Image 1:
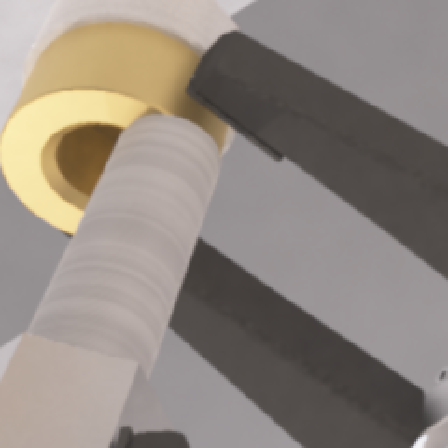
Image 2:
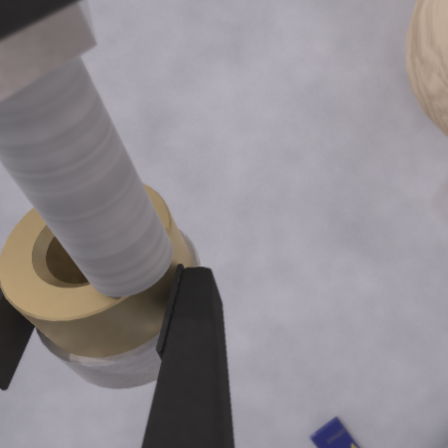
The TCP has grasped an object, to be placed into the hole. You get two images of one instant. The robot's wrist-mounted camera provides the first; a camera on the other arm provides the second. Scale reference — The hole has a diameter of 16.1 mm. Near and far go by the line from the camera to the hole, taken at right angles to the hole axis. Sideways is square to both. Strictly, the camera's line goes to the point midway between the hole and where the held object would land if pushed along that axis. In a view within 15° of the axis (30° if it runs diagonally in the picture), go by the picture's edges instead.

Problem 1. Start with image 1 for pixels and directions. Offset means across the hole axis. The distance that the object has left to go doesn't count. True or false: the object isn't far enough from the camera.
True
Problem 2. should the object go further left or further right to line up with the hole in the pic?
further left
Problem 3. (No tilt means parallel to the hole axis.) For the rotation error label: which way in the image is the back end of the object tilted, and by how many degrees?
Left, 4°
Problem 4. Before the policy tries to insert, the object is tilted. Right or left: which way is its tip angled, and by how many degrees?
Right, 4 degrees
